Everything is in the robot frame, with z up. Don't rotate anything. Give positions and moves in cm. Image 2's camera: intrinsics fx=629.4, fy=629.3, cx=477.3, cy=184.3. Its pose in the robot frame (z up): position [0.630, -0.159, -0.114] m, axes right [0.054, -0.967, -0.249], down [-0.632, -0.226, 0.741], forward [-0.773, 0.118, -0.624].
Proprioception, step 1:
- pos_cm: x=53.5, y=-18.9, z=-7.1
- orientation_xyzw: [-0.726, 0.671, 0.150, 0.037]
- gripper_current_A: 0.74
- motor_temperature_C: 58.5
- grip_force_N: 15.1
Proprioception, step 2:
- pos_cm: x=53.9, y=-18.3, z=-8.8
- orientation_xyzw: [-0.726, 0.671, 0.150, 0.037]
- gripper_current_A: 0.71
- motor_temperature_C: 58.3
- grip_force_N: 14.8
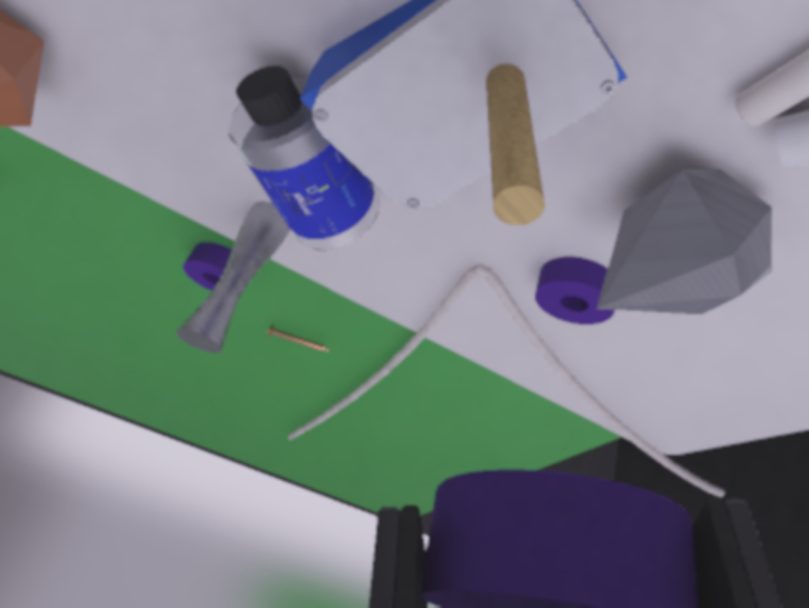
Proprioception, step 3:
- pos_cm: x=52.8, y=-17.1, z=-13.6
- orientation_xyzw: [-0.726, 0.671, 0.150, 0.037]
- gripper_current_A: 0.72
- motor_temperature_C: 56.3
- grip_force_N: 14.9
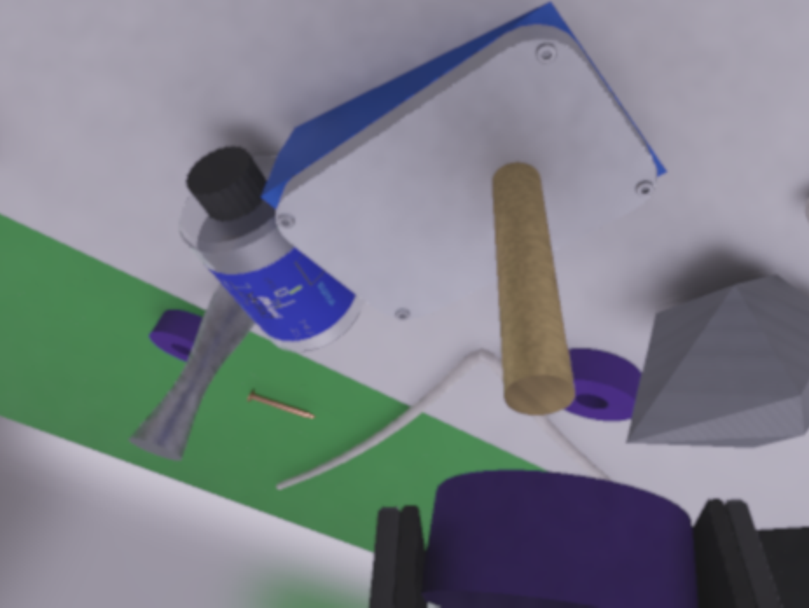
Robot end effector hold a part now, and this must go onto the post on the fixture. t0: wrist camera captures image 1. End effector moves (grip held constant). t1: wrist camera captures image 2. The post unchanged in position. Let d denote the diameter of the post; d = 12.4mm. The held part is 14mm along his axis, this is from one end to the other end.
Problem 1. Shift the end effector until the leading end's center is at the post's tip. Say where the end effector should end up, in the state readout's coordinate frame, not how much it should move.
x=52.4, y=-16.5, z=-15.4
